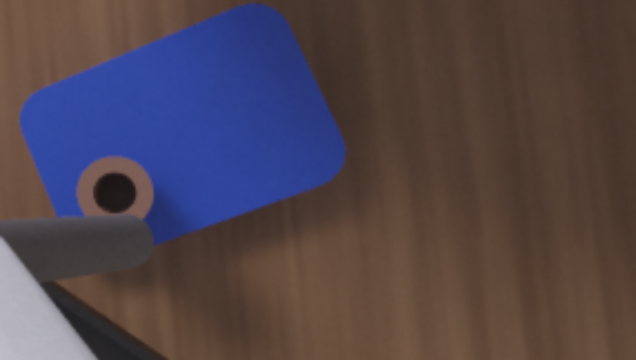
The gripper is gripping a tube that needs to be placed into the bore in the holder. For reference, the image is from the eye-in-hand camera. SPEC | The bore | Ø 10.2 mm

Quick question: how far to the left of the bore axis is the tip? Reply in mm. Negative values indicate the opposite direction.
-3.6
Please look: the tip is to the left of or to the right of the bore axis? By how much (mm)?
3.6 mm right
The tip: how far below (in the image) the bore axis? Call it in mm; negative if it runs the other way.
8.7
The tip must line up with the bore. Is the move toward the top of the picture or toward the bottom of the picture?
up
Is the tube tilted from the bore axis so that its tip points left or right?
right
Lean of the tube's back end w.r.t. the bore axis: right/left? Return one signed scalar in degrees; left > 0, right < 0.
20.5
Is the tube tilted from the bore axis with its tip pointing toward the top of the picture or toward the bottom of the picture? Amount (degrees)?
0.0°
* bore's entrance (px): (114, 192)
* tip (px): (126, 241)
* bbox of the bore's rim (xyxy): [93, 172, 136, 213]
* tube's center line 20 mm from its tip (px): (79, 246)
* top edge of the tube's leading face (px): (126, 214)
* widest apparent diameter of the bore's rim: 43 px
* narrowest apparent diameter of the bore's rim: 41 px
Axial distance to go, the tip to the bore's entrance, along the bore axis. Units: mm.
Unclear from nearly end-on: probably 62 to 88 mm. A look from the side would settle it.
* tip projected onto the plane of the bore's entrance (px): (130, 228)
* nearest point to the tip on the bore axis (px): (104, 193)
